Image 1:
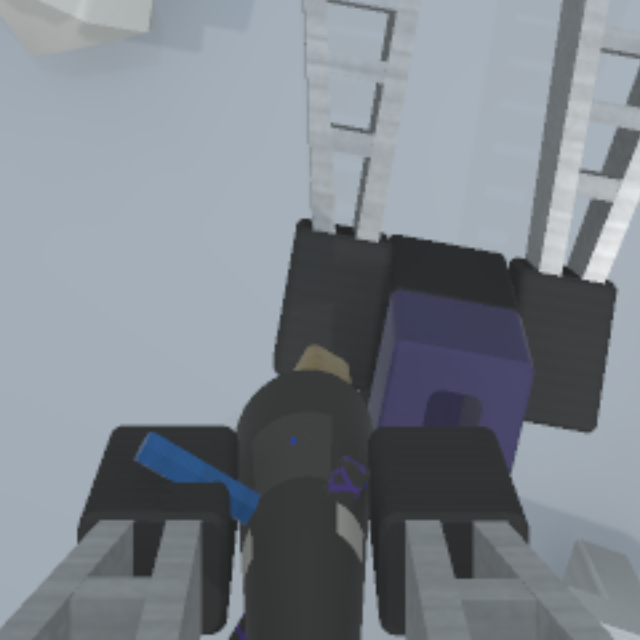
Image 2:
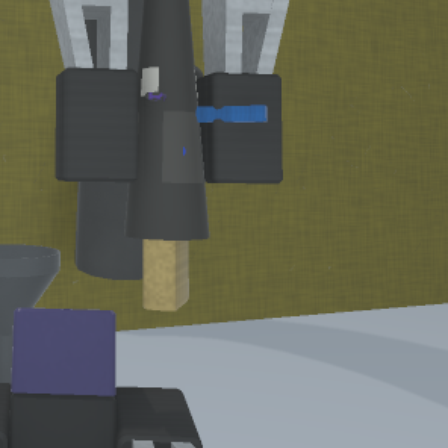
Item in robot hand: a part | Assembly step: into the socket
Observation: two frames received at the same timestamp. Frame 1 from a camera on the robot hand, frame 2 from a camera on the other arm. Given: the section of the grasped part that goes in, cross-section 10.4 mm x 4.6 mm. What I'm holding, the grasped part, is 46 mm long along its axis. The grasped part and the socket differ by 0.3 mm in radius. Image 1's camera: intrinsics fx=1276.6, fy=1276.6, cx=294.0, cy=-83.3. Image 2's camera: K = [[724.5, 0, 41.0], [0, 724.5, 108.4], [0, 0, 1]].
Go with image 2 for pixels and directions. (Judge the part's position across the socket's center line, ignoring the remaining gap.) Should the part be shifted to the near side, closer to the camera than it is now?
No

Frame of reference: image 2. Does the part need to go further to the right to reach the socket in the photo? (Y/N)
N

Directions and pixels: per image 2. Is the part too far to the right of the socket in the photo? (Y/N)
Y

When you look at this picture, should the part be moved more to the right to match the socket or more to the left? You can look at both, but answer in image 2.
left

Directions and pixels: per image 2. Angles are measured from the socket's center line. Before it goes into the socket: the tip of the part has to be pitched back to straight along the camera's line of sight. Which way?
Toward the lens
